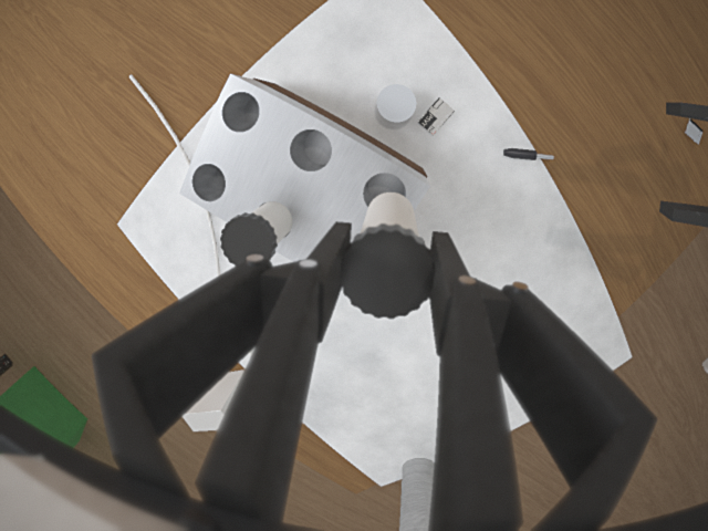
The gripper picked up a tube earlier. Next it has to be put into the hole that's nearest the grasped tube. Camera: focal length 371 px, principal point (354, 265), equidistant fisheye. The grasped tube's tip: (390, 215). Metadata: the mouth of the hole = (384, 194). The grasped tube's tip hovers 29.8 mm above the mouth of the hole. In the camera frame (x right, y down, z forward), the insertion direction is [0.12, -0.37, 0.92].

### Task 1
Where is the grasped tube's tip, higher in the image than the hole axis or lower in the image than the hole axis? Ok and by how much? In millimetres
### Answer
Lower, 6.0 mm

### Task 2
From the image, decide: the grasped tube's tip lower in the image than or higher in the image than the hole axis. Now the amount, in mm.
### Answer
Lower, 6.0 mm

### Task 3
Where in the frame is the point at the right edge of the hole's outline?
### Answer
(406, 195)

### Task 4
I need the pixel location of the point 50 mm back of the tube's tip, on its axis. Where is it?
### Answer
(389, 242)

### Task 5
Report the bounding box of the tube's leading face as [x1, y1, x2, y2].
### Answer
[369, 194, 411, 235]

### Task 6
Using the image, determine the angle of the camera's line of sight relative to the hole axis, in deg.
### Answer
11°

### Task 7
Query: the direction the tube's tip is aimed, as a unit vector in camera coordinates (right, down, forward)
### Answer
[0.11, -0.36, 0.93]

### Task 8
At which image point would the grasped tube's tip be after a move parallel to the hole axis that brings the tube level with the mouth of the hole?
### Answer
(391, 203)

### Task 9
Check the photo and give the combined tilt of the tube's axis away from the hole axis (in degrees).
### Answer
1°
